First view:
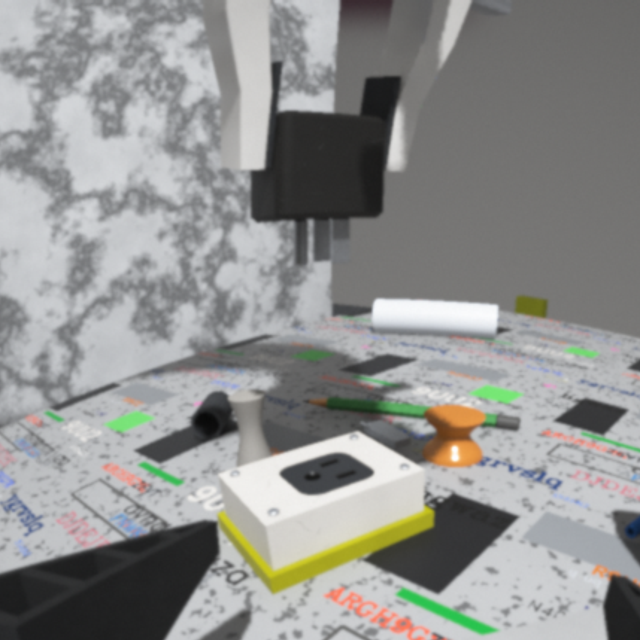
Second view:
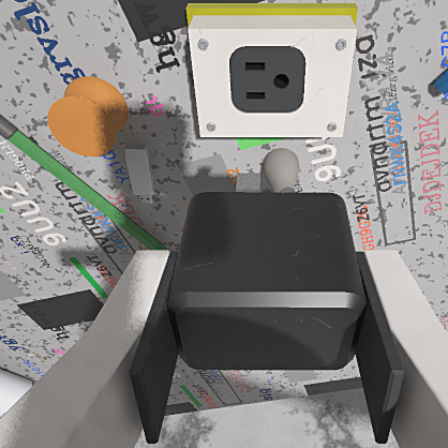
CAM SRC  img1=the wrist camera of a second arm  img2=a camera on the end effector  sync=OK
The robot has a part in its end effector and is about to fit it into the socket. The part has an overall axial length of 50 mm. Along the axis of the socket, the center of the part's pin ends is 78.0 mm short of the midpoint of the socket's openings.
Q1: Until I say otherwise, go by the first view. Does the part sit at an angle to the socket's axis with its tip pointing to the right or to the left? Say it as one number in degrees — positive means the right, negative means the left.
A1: -0.2
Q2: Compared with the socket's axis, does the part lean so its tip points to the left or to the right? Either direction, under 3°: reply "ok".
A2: ok
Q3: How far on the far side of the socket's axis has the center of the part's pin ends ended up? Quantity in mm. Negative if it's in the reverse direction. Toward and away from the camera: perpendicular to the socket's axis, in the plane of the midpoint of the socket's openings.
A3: 0.0
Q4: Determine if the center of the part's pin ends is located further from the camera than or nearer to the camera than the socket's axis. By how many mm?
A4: 0.0 mm
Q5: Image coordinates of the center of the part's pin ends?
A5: [316, 263]
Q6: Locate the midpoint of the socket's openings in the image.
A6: [326, 472]
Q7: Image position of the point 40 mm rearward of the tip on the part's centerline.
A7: [317, 146]
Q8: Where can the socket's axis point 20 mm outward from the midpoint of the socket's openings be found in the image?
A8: [322, 423]
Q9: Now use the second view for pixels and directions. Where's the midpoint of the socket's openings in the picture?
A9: [267, 81]
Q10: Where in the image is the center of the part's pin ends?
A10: [267, 192]
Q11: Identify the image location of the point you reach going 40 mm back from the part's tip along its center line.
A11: [266, 303]
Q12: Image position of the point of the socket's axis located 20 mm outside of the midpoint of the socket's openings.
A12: [267, 102]
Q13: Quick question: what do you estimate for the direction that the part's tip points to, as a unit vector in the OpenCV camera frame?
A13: [0.00, -0.67, 0.74]
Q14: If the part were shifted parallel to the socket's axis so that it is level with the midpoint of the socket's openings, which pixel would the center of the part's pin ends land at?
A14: [267, 81]
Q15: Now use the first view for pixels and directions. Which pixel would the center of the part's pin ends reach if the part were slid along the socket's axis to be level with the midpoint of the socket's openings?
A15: [326, 472]
